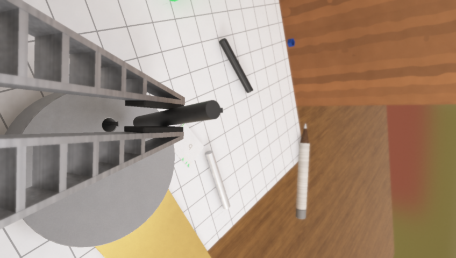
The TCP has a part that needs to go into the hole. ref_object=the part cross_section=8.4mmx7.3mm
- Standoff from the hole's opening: 17.7 mm
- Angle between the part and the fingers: 69°
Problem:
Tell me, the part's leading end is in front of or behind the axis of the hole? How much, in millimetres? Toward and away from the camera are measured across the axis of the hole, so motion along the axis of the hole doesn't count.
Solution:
8.3 mm behind
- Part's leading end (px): (139, 122)
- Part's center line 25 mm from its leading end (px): (163, 118)
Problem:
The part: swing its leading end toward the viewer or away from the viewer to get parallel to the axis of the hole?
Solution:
Toward
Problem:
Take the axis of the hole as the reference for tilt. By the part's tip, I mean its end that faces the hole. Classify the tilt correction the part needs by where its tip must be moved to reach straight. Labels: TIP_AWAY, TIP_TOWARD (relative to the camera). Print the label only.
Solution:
TIP_TOWARD
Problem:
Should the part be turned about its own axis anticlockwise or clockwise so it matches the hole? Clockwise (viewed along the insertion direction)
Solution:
Anticlockwise
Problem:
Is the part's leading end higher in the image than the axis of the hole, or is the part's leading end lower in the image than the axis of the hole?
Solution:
Higher
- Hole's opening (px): (109, 125)
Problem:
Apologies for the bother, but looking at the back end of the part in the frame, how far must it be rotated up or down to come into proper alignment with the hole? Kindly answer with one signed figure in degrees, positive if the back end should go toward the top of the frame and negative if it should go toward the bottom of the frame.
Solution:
-6°
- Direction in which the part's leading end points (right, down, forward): [-0.68, 0.06, 0.73]
